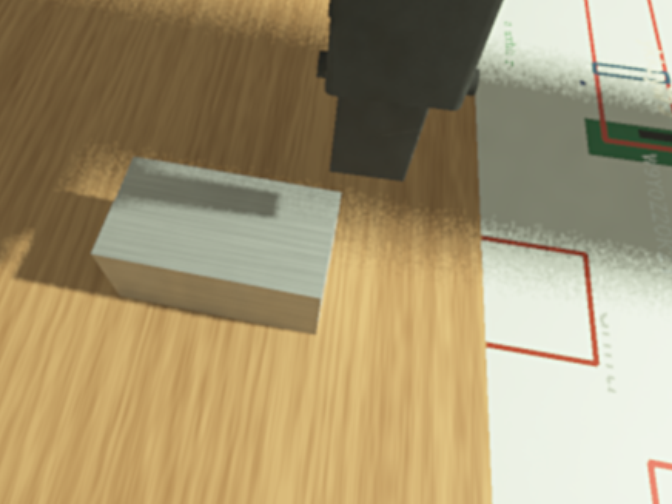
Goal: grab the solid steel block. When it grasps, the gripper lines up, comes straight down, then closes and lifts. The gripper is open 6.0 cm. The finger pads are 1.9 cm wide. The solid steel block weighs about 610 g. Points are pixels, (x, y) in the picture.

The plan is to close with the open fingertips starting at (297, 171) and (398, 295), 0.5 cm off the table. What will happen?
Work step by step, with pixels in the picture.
Way in: clear.
The fingers overlap it by 2.7 cm from their tips.
They meet a corner or a slope.
That's too steep for friction to hold.
Answer: It slips out as the fingers close.
